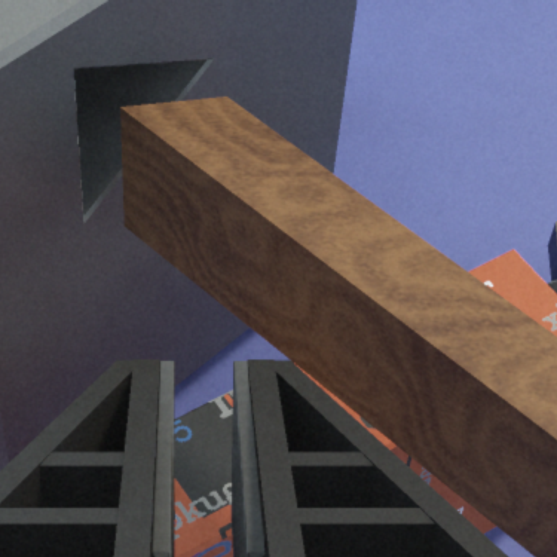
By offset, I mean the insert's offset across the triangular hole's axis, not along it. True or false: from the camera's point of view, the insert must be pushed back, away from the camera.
True
